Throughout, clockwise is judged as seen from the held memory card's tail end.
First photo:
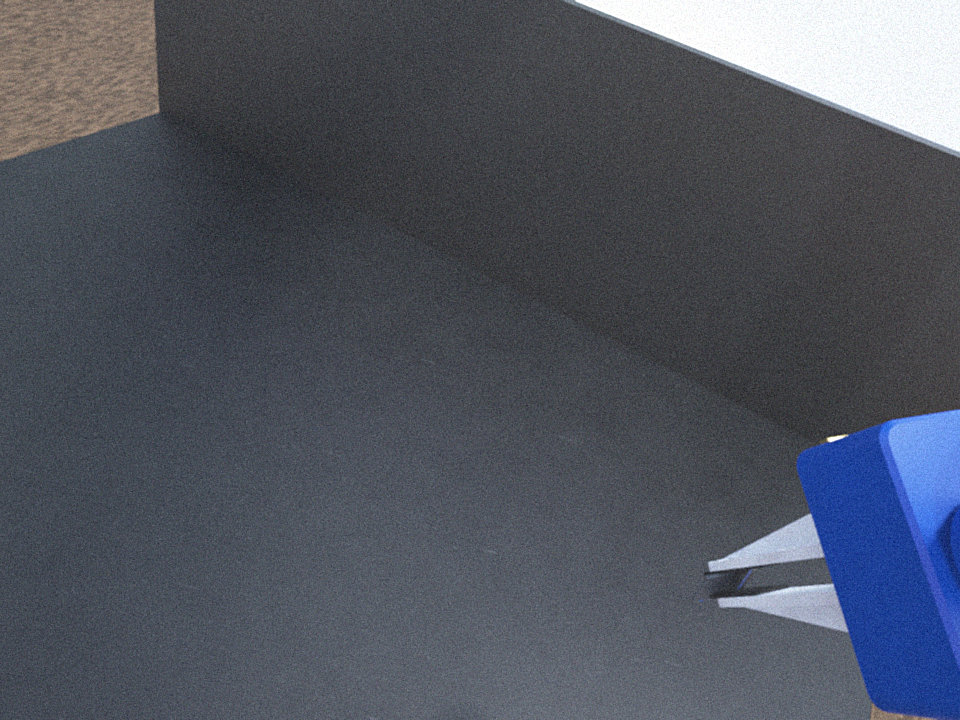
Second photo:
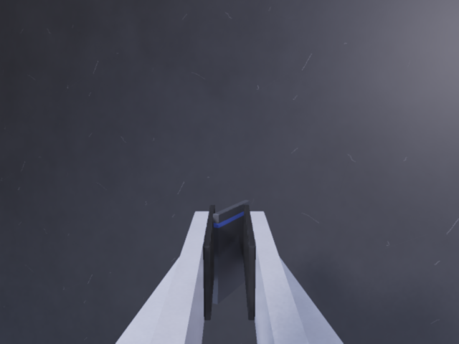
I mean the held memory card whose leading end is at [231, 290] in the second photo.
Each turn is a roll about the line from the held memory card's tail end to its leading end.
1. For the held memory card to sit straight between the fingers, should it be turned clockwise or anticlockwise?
anticlockwise
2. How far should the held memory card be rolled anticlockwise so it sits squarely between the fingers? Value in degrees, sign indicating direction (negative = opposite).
28
